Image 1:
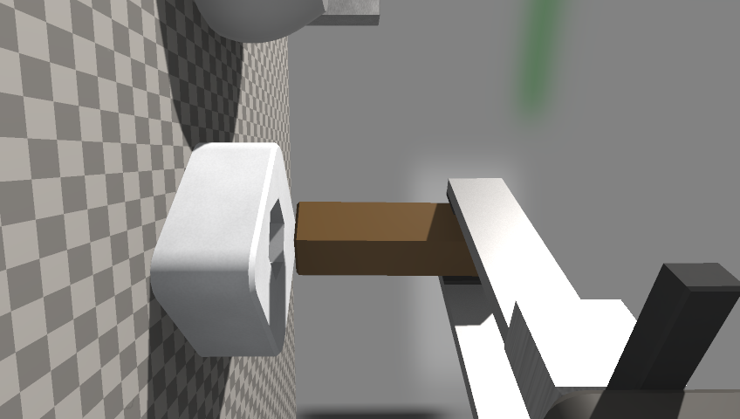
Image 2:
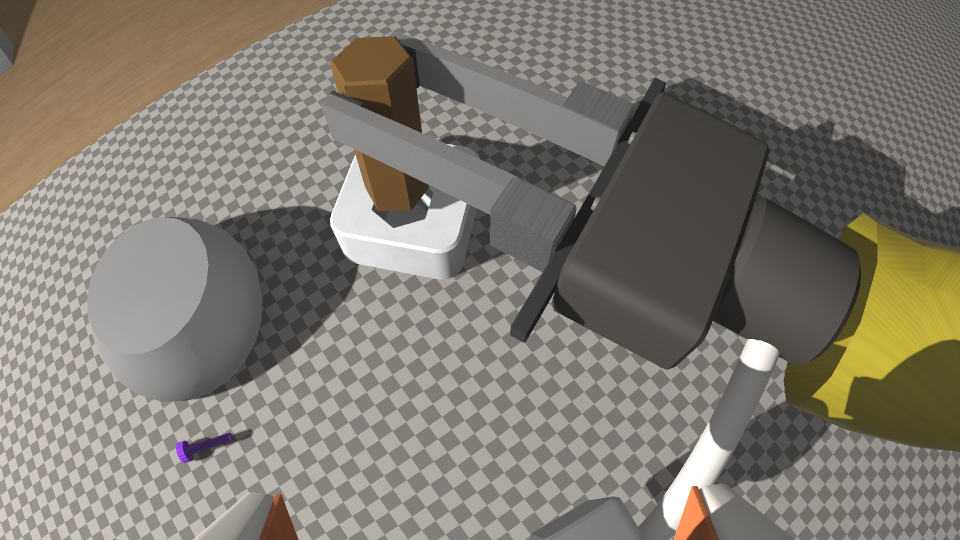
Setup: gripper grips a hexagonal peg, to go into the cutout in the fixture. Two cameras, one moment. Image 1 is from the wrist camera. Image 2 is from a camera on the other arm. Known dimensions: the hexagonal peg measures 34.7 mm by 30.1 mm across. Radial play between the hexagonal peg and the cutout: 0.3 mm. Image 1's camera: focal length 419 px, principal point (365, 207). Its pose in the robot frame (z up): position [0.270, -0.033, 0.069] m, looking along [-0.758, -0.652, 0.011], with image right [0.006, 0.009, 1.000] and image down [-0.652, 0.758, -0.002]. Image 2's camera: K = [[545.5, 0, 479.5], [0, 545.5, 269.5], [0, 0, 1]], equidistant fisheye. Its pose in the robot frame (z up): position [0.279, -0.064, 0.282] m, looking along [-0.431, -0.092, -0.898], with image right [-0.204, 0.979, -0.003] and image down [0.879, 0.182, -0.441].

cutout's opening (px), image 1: (277, 238)
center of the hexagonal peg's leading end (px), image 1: (299, 236)
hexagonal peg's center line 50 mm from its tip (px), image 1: (415, 237)
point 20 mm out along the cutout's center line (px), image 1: (324, 238)
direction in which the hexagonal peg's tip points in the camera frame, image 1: [-1.00, -0.01, -0.03]
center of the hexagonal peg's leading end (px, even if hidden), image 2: (397, 188)
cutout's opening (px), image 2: (402, 200)
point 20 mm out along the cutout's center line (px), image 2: (397, 179)
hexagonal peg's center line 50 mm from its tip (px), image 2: (384, 126)
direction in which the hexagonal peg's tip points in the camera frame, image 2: [0.00, 0.46, 0.89]
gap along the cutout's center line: 9 mm
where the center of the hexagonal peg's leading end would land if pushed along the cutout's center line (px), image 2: (399, 198)
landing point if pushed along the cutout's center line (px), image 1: (278, 236)
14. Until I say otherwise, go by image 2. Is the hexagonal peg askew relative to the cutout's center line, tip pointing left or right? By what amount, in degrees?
0 degrees
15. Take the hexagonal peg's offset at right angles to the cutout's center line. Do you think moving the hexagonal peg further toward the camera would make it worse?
No
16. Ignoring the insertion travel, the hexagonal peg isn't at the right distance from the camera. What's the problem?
It's too far from the camera.
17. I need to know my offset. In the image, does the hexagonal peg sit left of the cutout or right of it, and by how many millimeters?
Left of it, 1 mm
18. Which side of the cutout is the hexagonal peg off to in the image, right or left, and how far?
Left, 1 mm
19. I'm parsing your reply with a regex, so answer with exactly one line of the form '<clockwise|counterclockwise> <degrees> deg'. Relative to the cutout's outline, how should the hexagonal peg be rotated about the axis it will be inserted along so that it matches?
counterclockwise 19 deg
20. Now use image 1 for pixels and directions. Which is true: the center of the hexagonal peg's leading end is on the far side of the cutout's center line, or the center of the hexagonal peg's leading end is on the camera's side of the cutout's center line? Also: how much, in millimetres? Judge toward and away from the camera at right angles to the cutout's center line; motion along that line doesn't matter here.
far side, 2 mm
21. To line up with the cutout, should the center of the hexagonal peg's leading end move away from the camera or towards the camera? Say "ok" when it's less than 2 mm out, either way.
towards
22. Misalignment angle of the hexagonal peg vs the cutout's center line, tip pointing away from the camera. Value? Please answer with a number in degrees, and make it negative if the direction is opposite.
-1
